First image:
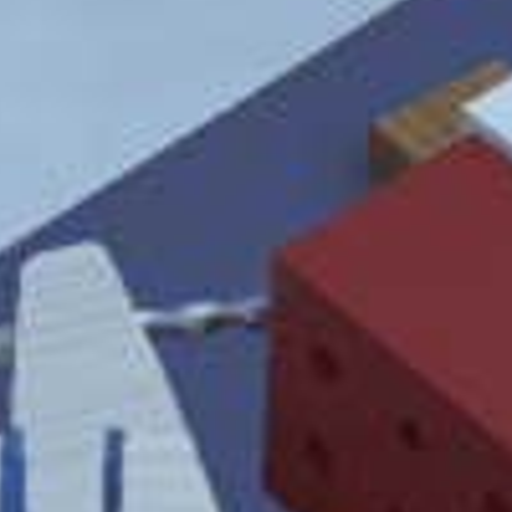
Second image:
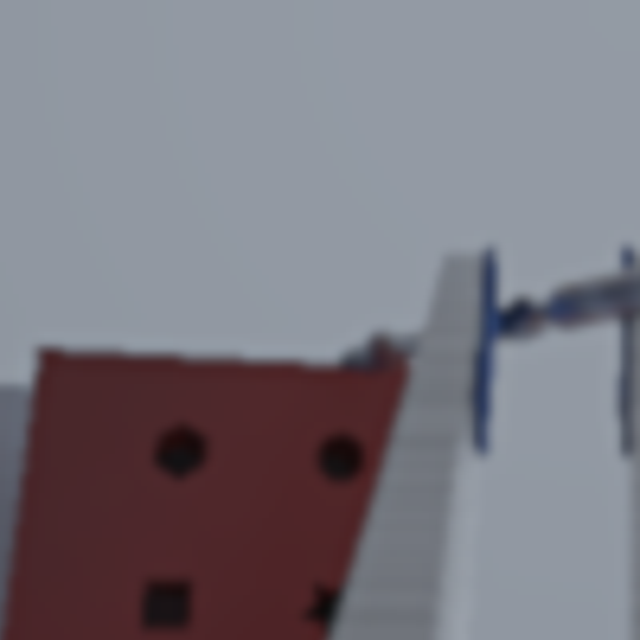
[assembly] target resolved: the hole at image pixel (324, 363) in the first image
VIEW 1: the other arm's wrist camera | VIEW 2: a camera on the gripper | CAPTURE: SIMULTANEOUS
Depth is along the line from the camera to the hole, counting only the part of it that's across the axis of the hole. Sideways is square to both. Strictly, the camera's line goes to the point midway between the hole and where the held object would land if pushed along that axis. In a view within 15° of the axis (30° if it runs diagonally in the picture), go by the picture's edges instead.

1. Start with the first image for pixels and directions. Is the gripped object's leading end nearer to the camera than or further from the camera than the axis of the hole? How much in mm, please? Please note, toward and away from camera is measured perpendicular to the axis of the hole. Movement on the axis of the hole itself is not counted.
5 mm further

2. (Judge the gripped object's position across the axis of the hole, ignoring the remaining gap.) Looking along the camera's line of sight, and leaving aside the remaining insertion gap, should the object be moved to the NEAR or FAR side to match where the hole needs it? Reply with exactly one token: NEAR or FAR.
NEAR

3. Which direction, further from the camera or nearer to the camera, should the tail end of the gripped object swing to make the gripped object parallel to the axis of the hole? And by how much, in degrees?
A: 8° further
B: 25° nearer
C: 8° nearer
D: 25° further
D

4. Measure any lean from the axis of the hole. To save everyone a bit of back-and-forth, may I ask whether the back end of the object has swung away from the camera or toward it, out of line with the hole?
Toward

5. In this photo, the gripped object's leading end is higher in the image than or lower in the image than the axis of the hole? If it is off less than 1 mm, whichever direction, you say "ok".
higher

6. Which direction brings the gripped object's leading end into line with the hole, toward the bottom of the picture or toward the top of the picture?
down

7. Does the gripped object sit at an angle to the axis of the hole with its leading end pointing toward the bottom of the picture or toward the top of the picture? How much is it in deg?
15° down
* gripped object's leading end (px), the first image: [260, 314]
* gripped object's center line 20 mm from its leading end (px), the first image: [137, 330]
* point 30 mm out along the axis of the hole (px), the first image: [102, 502]
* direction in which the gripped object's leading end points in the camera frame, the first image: [0.64, -0.01, 0.77]
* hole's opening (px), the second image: [341, 458]
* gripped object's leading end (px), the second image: [354, 356]
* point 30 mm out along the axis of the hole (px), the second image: [381, 395]
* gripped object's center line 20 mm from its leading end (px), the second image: [490, 325]
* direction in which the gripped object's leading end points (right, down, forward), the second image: [-0.68, 0.26, 0.69]
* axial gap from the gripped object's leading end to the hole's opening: 1 mm
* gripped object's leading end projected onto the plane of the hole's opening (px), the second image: [353, 358]
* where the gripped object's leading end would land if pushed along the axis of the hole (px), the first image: [267, 310]

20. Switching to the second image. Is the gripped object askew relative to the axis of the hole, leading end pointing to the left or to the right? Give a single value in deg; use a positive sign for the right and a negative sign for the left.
-29

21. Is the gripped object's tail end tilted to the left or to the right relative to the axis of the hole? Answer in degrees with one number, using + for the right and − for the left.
29
